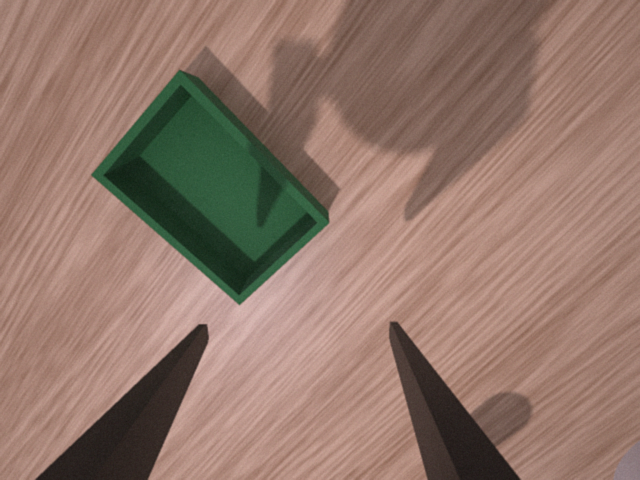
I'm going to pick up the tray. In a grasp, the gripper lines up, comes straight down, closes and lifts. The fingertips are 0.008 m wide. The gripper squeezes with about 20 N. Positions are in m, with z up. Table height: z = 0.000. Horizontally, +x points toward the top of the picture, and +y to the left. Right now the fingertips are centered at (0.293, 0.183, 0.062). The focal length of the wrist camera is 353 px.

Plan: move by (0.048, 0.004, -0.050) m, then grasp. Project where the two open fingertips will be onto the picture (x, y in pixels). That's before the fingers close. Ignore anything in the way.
(221, 190) and (368, 188)

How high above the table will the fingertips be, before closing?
0.013 m

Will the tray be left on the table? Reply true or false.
false
